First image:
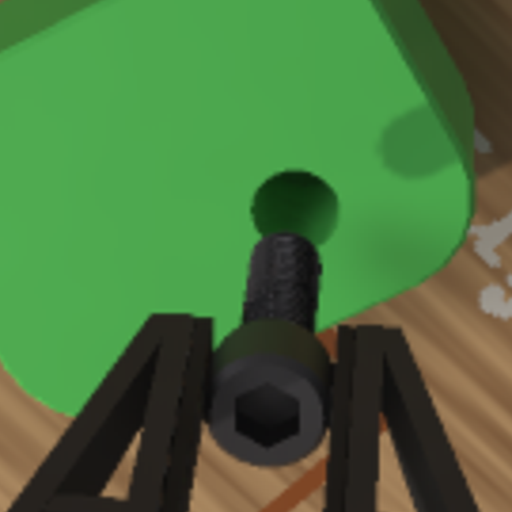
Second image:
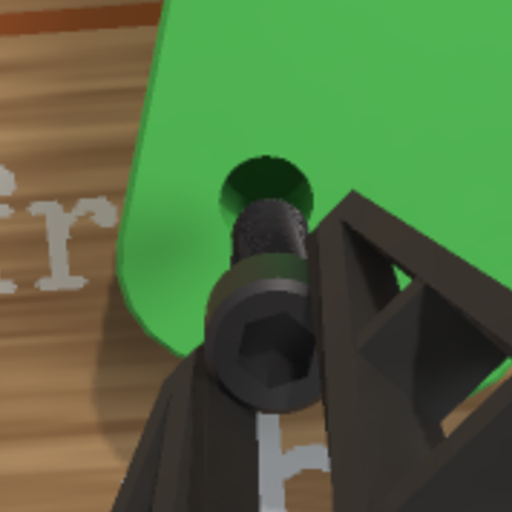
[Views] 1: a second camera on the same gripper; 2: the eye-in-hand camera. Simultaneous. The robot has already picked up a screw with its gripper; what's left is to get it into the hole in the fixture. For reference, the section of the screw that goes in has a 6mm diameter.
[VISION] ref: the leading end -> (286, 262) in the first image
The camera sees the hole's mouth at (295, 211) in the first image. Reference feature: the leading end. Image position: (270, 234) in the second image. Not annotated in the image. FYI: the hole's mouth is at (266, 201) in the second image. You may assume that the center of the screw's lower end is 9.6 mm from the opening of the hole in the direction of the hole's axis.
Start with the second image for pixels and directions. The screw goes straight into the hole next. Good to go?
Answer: Yes. It's lined up and straight, so guide it straight in.

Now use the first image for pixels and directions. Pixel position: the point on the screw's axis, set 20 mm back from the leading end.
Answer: (270, 385)

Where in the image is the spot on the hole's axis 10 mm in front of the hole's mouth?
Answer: (288, 265)

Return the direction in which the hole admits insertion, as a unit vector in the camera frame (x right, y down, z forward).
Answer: [0.06, -0.33, 0.94]

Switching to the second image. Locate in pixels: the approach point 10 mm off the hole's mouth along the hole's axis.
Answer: (267, 238)

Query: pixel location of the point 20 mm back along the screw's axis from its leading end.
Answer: (275, 326)

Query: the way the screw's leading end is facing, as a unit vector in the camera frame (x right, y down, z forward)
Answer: [0.02, -0.29, 0.96]

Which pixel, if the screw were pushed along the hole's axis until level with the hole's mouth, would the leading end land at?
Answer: (268, 199)

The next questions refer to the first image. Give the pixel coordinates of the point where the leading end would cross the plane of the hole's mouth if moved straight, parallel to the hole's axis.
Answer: (292, 210)

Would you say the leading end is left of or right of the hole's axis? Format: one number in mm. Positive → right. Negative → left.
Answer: -0.3

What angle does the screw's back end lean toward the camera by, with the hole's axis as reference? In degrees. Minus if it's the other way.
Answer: 0
